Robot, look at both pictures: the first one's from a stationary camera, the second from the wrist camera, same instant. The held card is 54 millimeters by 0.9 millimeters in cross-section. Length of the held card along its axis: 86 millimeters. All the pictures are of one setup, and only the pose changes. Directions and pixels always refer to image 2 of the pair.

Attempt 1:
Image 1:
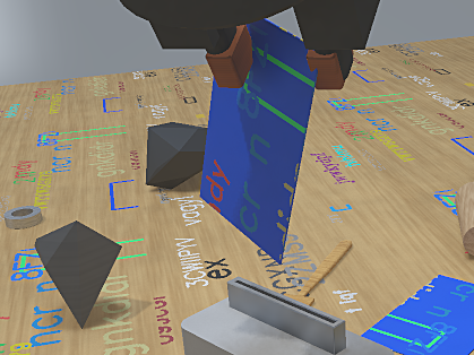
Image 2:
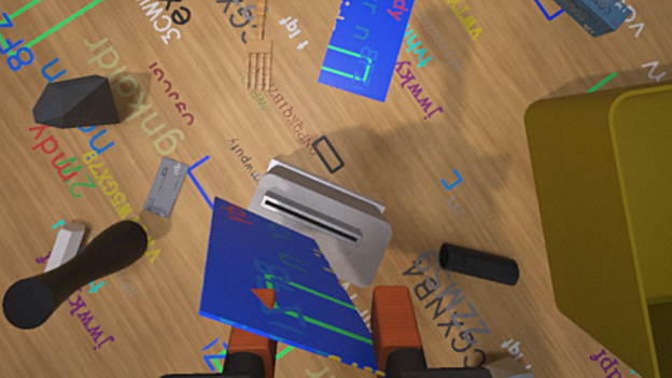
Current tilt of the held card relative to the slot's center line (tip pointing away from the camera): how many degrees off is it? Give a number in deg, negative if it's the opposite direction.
0.0
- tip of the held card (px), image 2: [266, 219]
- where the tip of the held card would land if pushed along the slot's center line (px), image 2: [273, 206]
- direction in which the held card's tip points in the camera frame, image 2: [-0.28, -0.03, 0.96]

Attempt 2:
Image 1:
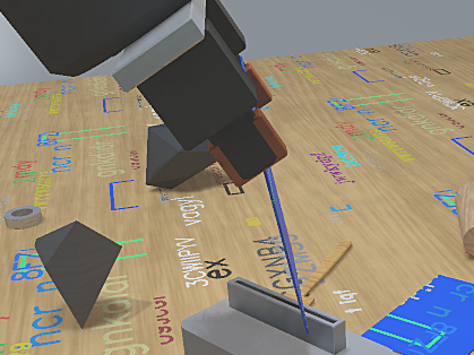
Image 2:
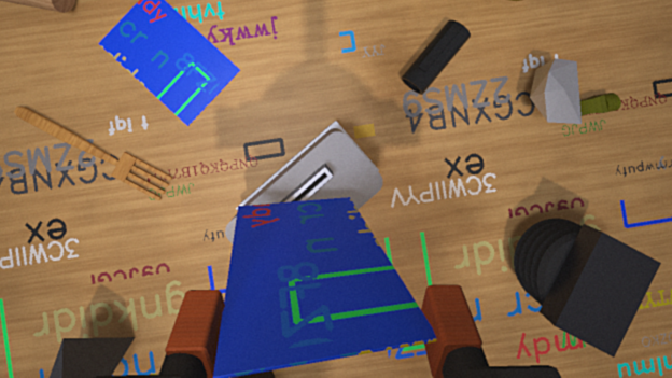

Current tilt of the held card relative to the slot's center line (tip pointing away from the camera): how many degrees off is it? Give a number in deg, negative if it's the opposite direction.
-5.8
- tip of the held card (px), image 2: [295, 202]
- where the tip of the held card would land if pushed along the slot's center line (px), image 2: [296, 198]
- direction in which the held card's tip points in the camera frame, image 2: [-0.19, -0.15, 0.97]

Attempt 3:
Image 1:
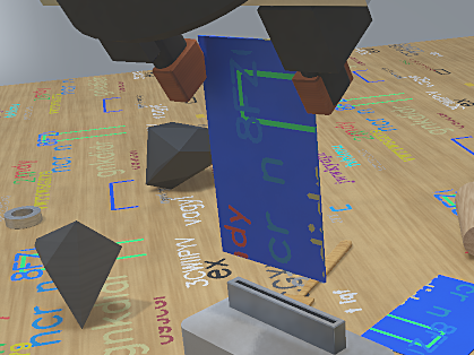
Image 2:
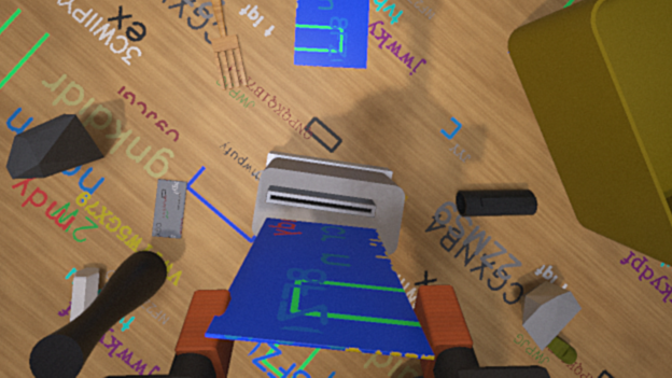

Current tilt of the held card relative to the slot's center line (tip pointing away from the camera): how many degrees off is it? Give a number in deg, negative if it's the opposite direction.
1.1
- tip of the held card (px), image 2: [321, 223]
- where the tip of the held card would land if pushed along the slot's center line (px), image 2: [320, 213]
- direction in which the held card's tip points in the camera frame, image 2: [-0.02, 0.02, 1.00]

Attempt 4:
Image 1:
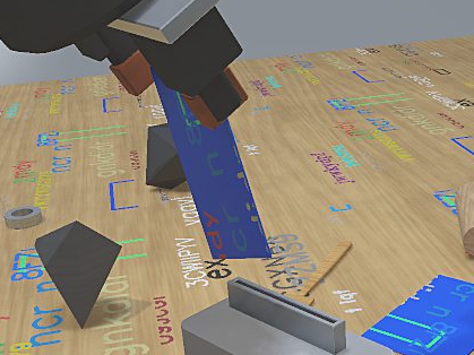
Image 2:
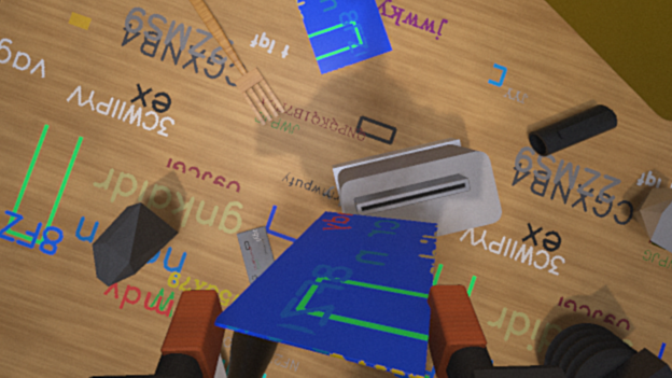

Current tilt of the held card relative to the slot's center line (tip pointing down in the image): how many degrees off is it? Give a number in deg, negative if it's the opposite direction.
-3.6
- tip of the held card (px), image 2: [378, 217]
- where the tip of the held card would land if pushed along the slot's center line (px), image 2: [374, 210]
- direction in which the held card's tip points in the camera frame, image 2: [0.34, -0.05, 0.94]

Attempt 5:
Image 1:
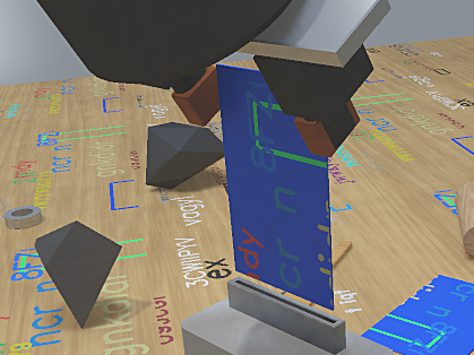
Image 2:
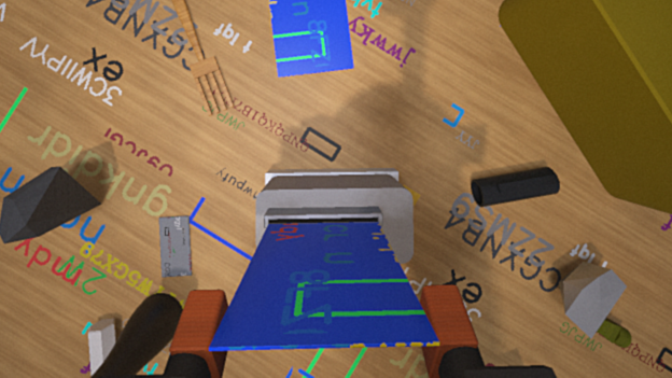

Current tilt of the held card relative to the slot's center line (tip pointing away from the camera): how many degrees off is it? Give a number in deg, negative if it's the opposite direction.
0.0
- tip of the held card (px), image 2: [323, 223]
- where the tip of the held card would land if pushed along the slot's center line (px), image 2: [323, 220]
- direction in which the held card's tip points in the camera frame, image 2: [-0.02, 0.02, 1.00]
